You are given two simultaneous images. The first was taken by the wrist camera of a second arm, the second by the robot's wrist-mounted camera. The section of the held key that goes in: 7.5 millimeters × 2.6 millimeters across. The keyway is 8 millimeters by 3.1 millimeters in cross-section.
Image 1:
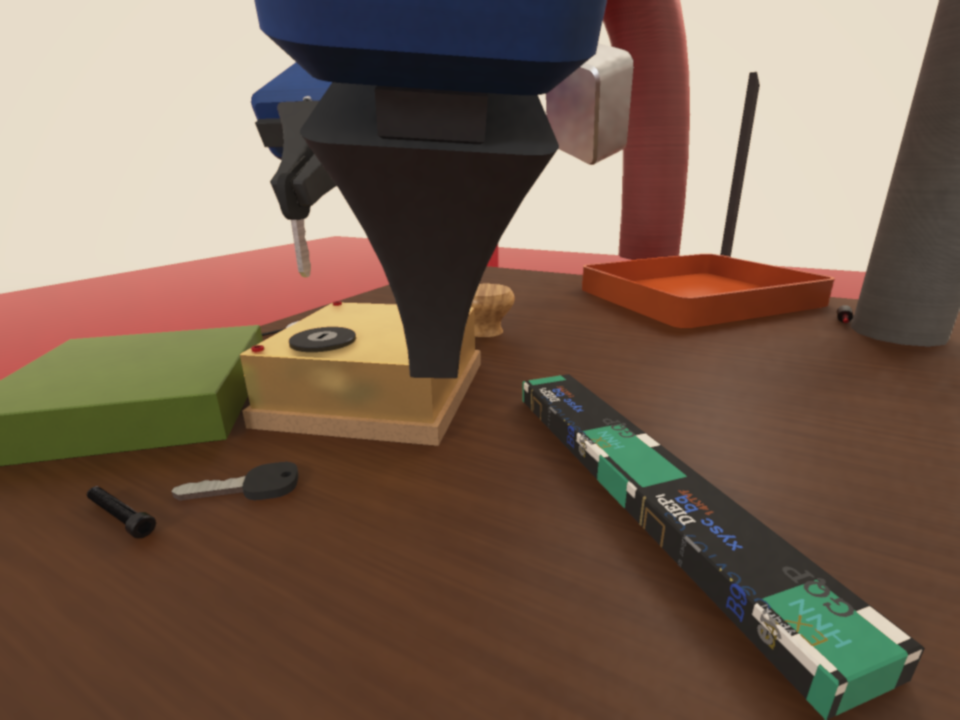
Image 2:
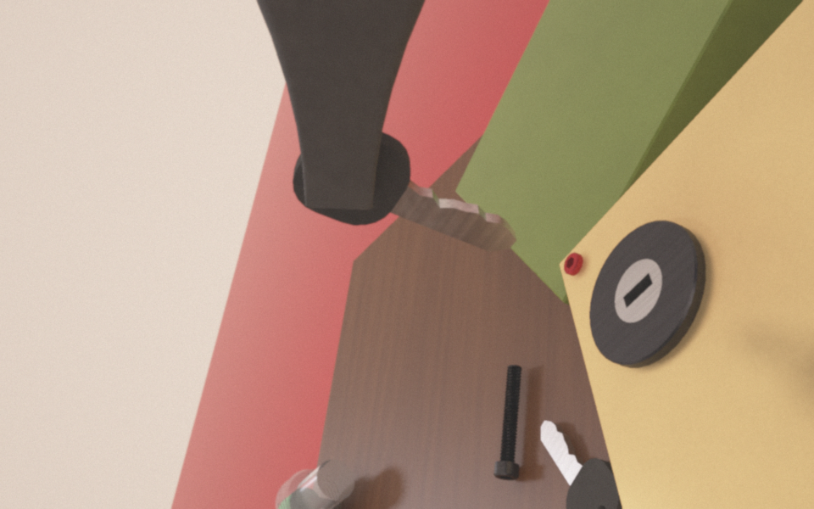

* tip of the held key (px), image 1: (306,276)
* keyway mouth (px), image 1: (322,336)
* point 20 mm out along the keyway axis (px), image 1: (316,294)
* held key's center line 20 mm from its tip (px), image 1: (299,231)
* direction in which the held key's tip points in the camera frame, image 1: [0.01, 0.93, 0.37]
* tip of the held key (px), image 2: (512,239)
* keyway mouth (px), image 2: (637,290)
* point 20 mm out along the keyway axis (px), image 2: (557,258)
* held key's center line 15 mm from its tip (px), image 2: (445,212)
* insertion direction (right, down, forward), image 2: [0.88, 0.33, 0.35]
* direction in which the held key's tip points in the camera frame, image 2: [0.88, 0.33, 0.35]
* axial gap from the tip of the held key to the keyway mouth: 28.8 mm
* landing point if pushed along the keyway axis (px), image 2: (628,286)
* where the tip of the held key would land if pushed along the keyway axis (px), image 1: (315,337)

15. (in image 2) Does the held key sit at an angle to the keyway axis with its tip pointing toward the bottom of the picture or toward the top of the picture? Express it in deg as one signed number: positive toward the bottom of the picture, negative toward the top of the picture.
0

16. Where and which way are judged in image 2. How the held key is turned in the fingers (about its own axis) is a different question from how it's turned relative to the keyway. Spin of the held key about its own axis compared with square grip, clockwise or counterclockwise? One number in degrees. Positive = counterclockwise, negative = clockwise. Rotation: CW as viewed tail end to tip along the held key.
0

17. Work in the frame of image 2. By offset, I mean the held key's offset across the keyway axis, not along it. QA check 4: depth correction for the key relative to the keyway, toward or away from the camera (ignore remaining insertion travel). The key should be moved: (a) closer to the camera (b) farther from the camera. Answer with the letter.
a

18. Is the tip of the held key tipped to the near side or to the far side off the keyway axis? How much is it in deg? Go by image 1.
0°

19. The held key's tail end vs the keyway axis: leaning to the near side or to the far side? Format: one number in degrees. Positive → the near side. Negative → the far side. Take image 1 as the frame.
0
